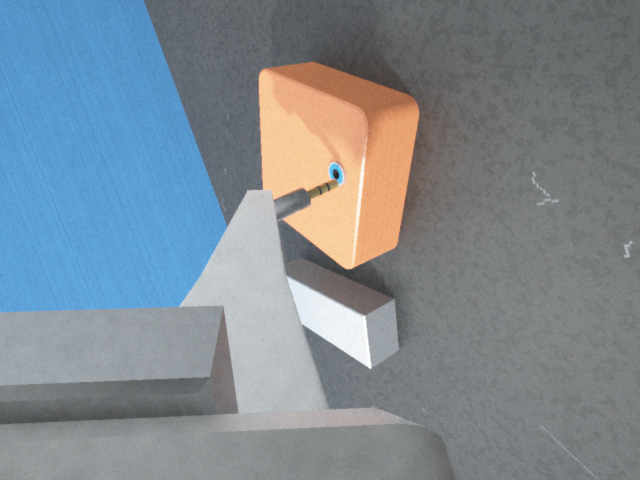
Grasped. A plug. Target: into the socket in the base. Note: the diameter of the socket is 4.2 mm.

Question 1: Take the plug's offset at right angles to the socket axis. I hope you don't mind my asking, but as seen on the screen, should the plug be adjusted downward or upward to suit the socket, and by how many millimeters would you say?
Upward, 3.1 mm
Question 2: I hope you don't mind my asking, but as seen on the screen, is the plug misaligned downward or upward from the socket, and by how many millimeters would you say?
Downward, 3.1 mm
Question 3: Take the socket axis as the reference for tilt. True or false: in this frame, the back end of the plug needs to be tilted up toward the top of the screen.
True
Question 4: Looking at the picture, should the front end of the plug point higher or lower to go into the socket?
lower
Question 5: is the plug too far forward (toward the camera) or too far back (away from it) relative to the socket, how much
too far forward, 6.5 mm
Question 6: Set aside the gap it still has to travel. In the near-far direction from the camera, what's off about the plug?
It's too near the camera.
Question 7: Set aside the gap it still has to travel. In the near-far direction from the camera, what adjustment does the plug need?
Move it farther from the camera.
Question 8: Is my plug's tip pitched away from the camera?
No.
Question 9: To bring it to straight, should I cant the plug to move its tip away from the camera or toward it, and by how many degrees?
Tip away from the camera, 5°
